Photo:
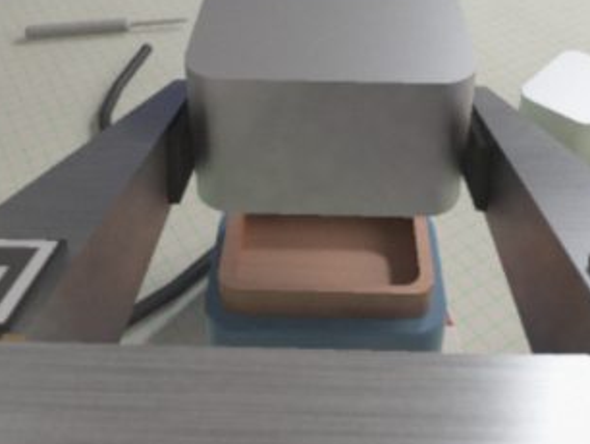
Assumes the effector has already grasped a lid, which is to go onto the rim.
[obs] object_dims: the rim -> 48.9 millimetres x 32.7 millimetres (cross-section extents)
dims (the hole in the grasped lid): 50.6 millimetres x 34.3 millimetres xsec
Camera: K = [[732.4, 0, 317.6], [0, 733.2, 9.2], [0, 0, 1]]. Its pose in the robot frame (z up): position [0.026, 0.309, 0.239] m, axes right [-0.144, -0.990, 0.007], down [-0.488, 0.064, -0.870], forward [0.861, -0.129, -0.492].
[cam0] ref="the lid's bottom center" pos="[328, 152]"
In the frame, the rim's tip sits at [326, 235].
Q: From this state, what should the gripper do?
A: It's lined up and straight, so slide it straight on.
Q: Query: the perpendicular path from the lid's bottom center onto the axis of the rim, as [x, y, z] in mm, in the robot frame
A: [0.0, 0.0, 0.0]
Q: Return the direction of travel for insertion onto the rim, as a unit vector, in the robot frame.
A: [0.00, 0.00, -1.00]
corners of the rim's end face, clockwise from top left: [233, 185], [421, 189], [436, 294], [215, 288]
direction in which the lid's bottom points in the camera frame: [-0.01, 0.87, 0.49]
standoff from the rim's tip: 25.8 mm
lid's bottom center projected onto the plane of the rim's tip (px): [326, 235]
